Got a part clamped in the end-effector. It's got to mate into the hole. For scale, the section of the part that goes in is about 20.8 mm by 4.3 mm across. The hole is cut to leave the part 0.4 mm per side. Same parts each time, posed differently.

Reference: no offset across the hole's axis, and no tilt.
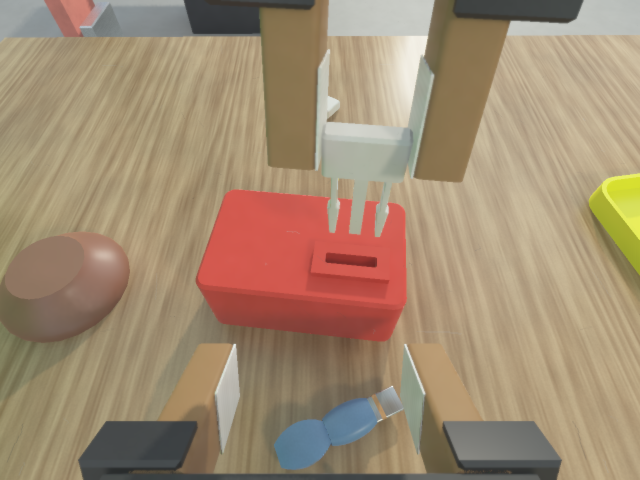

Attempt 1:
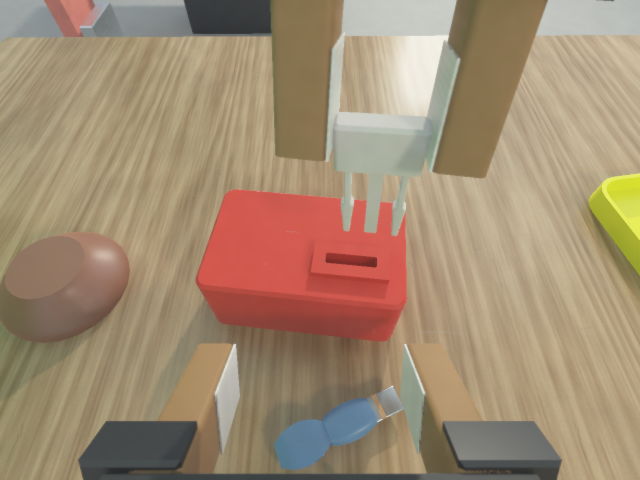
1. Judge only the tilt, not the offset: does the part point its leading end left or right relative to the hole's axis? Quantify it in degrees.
Right, 2°
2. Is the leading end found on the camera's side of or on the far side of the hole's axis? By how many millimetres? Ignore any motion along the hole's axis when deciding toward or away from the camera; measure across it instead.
Camera's side, 3 mm
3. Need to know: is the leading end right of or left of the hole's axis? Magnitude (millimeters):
Right, 5 mm
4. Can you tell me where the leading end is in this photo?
(370, 228)
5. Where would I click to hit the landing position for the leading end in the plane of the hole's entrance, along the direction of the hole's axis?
(363, 267)
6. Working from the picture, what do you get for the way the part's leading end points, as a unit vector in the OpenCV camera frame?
[0.05, 0.57, 0.82]

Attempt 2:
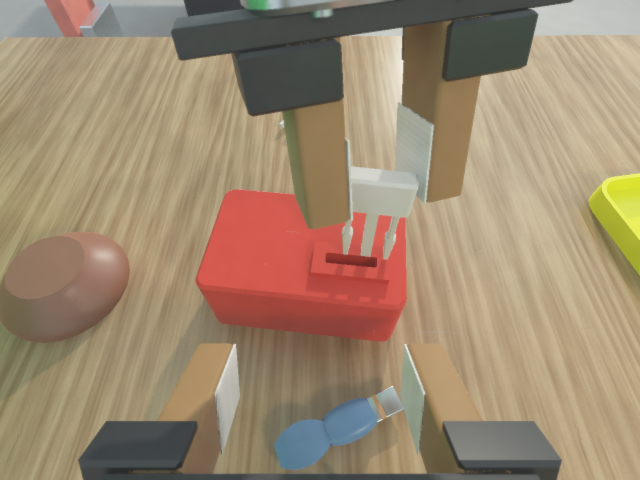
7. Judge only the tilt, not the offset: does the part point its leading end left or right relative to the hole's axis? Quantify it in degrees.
0°
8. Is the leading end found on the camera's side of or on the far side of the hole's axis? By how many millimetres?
Far side, 4 mm
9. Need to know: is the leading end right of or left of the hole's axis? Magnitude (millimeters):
Right, 5 mm
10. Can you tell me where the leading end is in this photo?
(365, 252)
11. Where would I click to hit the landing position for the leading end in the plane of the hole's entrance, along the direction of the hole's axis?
(365, 254)
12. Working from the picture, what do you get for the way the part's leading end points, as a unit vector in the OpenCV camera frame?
[0.00, 0.57, 0.82]

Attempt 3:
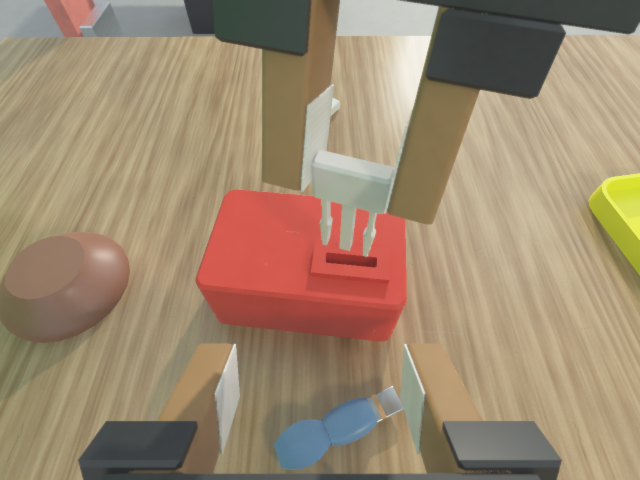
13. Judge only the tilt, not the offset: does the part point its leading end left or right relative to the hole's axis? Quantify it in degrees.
0°
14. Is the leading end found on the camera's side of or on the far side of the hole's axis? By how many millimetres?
0 mm
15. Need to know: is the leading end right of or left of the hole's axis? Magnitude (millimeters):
Left, 3 mm
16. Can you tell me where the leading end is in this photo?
(345, 246)
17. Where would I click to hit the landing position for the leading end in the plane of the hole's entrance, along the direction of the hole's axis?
(344, 259)
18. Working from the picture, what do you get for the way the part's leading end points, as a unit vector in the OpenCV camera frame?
[0.01, 0.54, 0.84]

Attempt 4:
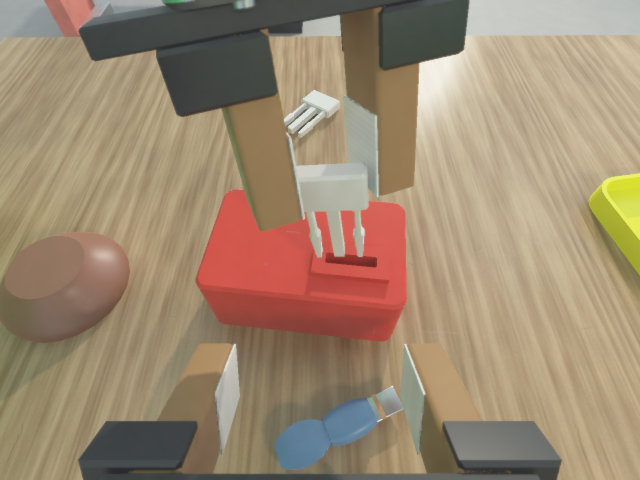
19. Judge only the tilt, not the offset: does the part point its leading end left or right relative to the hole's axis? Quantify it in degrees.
Right, 8°
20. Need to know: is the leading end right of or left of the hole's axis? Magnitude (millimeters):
Left, 5 mm
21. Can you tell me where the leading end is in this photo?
(339, 252)
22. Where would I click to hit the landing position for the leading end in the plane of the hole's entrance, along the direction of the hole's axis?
(339, 259)
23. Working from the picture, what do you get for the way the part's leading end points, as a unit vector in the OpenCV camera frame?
[0.13, 0.59, 0.80]

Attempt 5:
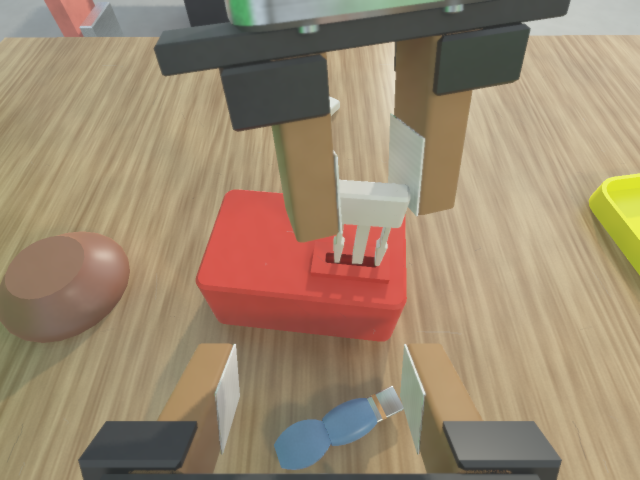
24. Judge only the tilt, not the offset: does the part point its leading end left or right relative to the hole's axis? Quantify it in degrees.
Left, 1°
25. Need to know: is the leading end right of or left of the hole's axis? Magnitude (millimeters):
Right, 2 mm
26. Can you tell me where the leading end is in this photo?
(357, 259)
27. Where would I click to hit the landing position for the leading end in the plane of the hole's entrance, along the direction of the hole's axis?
(356, 260)
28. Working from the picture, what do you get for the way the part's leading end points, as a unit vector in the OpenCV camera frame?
[-0.01, 0.53, 0.85]

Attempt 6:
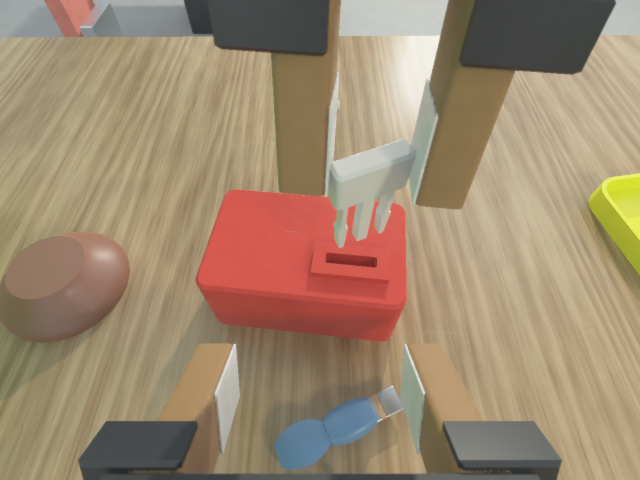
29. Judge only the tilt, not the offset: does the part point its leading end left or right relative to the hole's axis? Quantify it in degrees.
Left, 1°
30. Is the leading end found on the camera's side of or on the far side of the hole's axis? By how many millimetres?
Far side, 1 mm
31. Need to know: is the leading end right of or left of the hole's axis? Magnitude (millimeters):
Right, 2 mm
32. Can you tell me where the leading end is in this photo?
(359, 235)
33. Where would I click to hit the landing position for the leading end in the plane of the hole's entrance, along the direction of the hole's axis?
(355, 257)
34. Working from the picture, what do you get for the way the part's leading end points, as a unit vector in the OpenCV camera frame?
[0.00, 0.46, 0.89]

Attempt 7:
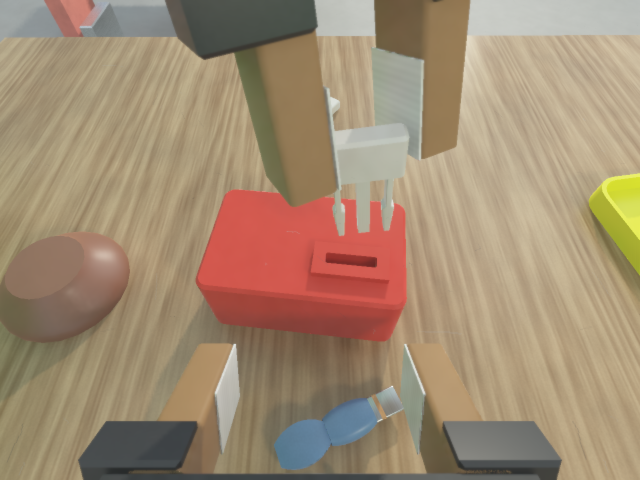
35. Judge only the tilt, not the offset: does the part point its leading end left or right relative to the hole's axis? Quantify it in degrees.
Right, 5°
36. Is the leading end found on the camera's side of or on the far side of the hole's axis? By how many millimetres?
Far side, 1 mm
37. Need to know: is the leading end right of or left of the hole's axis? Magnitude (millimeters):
Right, 3 mm
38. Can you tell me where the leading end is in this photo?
(363, 228)
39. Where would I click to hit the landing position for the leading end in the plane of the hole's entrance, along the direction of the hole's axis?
(358, 258)
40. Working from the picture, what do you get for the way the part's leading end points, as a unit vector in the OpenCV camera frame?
[0.11, 0.53, 0.84]
